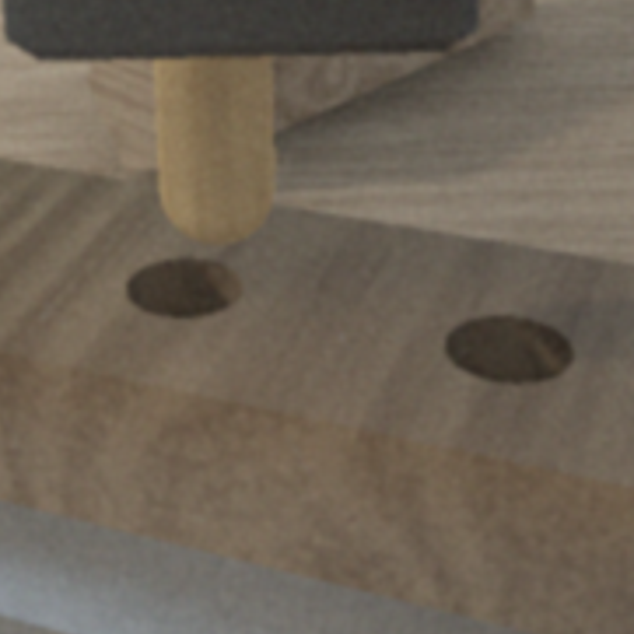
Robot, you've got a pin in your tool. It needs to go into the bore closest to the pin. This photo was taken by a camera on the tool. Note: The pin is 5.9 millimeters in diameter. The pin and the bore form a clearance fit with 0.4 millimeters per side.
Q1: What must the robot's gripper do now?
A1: Swing the pin's rear end 5° farther from the camera, pivoting on its tip. Shift the pin 1.9 mm left and 5.8 mm farther from the camera. Then guide it straight in.
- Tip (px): (218, 234)
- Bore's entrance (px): (184, 287)
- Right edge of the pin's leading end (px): (244, 233)
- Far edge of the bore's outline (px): (184, 258)
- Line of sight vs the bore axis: 60°
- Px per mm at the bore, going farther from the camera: 9.2
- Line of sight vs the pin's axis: 56°
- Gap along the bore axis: 6.3 mm
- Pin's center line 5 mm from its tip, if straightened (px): (216, 145)
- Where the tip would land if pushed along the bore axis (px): (221, 342)
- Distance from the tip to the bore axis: 6.1 mm
